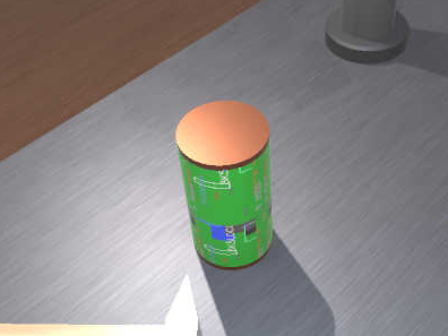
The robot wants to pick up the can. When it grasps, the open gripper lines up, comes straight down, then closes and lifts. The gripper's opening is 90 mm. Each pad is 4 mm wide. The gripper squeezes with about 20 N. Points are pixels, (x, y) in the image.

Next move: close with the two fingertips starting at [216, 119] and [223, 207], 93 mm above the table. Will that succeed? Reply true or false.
true
